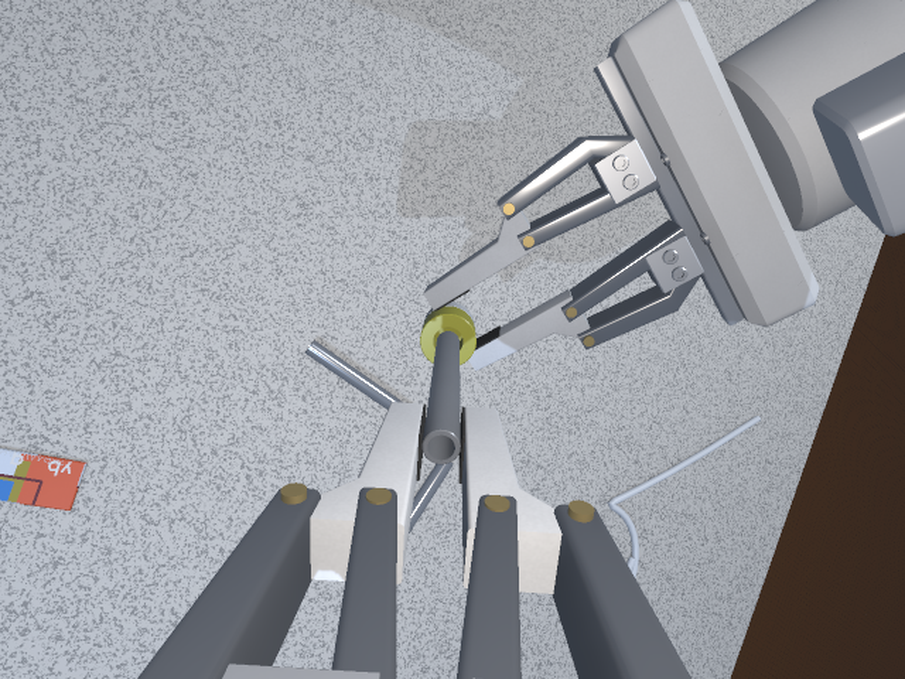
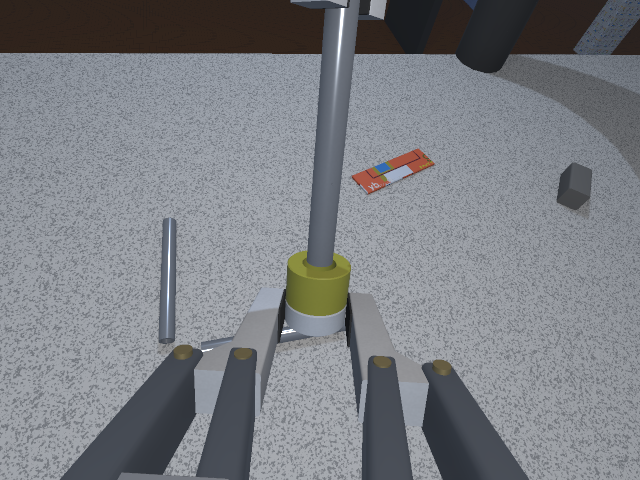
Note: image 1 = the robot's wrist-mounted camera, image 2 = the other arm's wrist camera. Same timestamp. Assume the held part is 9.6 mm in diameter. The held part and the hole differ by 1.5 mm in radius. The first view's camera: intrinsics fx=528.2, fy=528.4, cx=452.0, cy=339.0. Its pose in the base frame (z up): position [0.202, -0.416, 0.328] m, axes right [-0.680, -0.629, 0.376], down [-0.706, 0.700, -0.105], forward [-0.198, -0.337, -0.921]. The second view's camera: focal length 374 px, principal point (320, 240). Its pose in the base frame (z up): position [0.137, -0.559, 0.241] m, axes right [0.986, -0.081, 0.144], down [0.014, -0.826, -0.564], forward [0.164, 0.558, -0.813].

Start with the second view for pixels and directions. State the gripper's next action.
It's lined up and straight, so slide it straight in.

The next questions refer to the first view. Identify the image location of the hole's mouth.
(448, 341)

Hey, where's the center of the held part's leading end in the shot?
(448, 342)

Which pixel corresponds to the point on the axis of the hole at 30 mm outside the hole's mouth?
(446, 364)

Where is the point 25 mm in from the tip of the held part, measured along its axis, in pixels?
(446, 361)

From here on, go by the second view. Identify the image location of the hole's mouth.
(319, 263)

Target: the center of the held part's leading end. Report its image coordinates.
(319, 261)

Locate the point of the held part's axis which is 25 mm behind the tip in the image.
(325, 195)

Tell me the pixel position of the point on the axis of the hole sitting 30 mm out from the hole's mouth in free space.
(326, 184)

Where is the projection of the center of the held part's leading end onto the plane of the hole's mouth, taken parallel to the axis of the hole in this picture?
(319, 263)

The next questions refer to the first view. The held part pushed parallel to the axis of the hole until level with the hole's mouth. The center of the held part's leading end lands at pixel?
(448, 341)

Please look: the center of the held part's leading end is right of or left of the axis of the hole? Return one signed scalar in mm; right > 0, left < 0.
0.0
